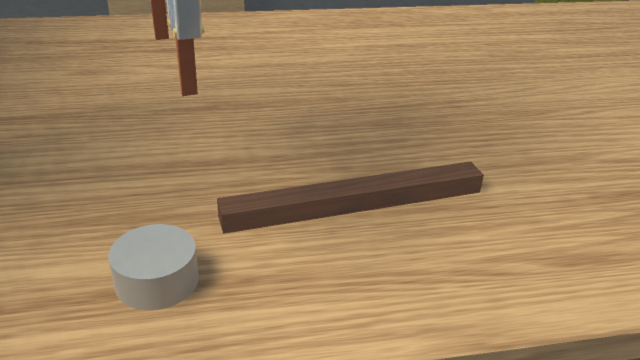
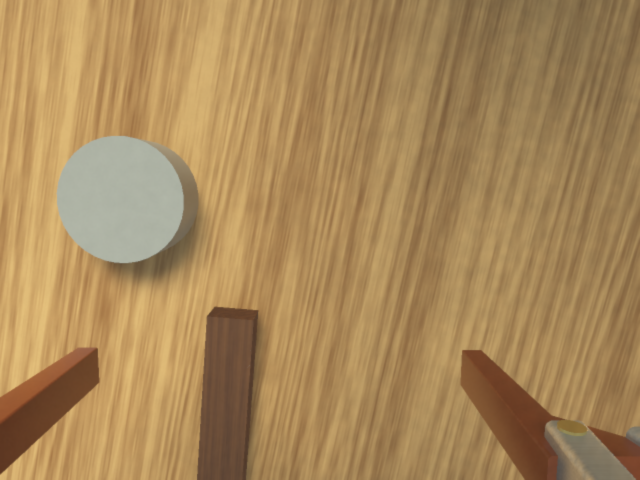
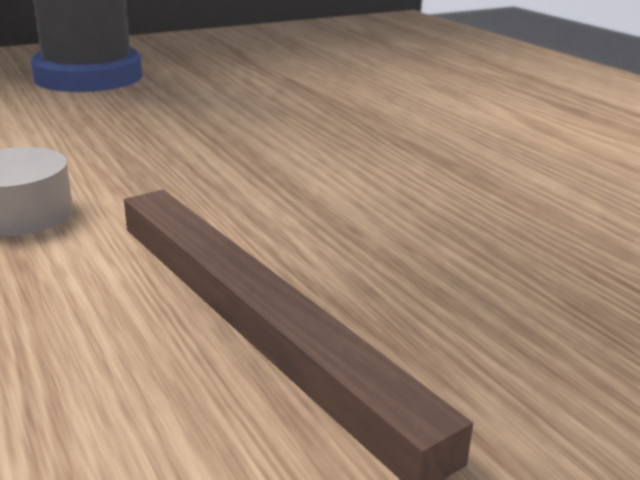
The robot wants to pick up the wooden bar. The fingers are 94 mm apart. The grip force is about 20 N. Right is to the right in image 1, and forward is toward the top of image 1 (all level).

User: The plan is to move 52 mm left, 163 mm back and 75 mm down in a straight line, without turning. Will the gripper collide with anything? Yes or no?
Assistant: No
